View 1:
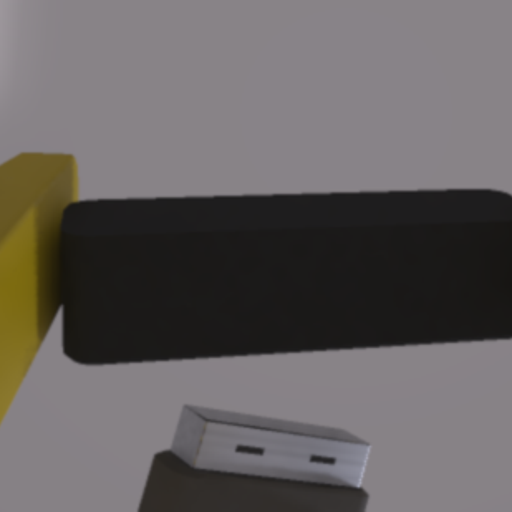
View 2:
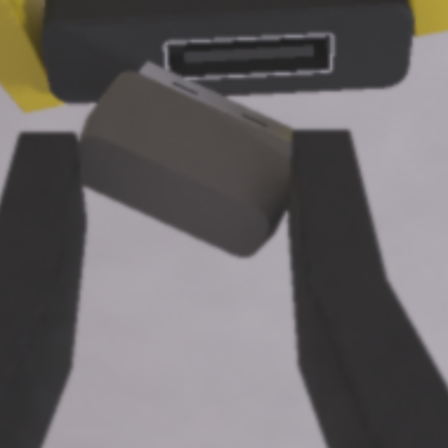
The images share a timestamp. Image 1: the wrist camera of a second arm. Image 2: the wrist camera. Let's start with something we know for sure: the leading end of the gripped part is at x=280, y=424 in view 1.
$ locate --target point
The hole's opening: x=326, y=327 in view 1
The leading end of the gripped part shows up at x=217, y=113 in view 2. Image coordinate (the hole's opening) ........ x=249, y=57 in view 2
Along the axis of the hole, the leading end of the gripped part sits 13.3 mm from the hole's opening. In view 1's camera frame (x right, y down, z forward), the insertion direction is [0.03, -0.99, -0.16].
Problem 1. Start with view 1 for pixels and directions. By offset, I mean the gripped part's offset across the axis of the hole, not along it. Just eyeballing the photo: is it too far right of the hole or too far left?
It's too far left.

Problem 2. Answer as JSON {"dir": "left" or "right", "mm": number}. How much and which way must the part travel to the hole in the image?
{"dir": "right", "mm": 5.8}

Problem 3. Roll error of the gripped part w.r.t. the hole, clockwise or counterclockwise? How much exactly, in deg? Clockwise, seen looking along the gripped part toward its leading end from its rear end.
clockwise, 20°

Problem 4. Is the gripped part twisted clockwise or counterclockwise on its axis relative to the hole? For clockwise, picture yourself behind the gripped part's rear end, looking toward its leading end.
clockwise

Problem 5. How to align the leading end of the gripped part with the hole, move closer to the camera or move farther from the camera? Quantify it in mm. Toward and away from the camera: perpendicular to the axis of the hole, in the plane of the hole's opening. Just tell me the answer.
farther, 0.6 mm

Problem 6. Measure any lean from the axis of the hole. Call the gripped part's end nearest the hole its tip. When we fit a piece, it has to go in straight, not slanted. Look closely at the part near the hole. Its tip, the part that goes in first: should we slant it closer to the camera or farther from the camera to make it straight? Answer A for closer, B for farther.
A

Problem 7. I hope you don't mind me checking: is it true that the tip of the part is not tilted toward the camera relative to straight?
Yes

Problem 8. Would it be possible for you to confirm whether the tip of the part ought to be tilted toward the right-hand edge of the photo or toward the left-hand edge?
It ought to be tilted toward the left-hand edge.

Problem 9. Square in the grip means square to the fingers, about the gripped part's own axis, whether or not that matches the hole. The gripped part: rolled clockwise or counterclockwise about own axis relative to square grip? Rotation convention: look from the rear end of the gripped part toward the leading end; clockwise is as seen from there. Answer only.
clockwise
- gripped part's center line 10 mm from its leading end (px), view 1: x=259, y=500
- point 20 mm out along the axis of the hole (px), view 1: x=323, y=470
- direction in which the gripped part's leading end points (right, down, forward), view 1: [0.27, -0.96, 0.12]
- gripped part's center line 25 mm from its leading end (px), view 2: x=169, y=196
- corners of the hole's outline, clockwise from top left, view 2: x=166, y=43, x=331, y=35, x=329, y=70, x=168, y=78
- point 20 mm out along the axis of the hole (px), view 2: x=258, y=137
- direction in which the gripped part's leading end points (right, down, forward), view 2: [0.26, -0.52, 0.82]
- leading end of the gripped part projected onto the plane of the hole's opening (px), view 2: x=213, y=61
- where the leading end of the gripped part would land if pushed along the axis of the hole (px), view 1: x=281, y=328
